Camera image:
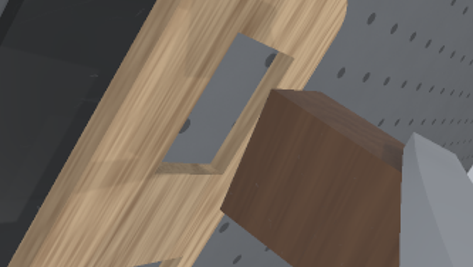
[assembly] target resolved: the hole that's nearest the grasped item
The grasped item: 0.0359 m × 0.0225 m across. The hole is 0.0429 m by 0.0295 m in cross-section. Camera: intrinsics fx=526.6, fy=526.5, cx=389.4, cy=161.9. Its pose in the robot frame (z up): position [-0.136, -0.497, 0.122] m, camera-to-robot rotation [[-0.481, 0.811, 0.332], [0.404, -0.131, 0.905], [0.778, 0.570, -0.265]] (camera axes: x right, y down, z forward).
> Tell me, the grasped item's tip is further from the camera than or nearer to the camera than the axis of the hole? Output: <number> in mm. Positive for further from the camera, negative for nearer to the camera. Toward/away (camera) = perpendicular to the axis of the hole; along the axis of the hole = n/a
0.7

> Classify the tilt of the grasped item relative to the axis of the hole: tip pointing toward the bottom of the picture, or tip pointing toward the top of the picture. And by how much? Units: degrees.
3° down

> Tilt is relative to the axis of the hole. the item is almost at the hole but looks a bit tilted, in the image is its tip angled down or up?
its tip is angled down.

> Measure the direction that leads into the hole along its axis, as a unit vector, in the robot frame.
[0.00, 0.00, -1.00]

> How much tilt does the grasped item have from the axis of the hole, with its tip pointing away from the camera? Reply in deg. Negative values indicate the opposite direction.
3

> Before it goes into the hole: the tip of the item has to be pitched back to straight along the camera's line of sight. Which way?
Toward the lens

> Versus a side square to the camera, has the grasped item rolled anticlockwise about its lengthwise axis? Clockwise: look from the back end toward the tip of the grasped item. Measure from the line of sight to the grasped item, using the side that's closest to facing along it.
Yes

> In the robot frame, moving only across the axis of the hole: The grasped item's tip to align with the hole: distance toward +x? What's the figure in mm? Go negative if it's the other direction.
-1.1

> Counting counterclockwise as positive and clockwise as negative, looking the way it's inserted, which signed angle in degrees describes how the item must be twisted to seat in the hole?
-9°

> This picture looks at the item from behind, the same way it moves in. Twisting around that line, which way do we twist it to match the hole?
Clockwise.

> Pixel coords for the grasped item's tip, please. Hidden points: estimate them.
[270, 147]

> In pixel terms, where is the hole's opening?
[229, 111]

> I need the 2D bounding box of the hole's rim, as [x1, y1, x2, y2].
[154, 32, 294, 174]

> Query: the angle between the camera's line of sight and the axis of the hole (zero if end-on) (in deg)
58

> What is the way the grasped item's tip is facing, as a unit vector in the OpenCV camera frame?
[-0.80, -0.52, 0.30]

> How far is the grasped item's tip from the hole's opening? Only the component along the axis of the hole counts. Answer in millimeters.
16.4 mm

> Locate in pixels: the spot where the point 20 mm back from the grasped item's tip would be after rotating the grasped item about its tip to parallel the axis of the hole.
[325, 190]

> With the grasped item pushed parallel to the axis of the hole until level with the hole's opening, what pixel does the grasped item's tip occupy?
[228, 114]

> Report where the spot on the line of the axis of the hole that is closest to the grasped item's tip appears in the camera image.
[271, 144]
